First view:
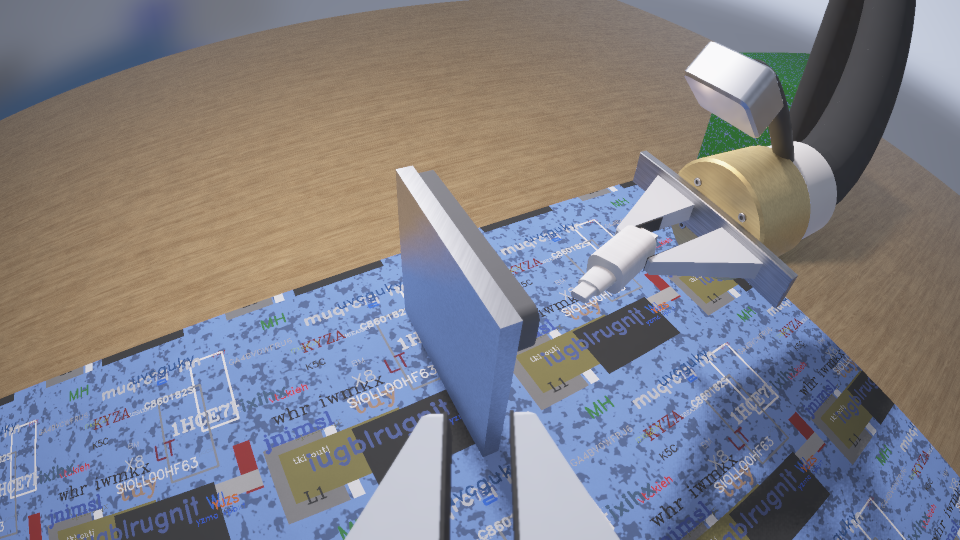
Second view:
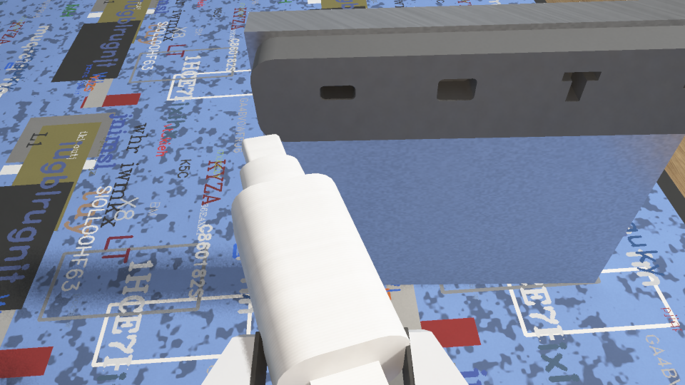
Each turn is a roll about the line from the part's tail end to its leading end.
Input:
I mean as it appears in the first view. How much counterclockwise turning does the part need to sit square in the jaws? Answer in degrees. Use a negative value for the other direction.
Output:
-6
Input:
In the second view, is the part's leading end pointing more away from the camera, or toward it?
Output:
away
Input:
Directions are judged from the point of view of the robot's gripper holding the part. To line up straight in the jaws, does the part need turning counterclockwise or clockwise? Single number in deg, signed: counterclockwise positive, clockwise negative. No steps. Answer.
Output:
6
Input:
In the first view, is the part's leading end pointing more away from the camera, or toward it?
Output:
toward
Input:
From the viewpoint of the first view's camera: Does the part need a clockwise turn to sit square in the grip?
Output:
yes
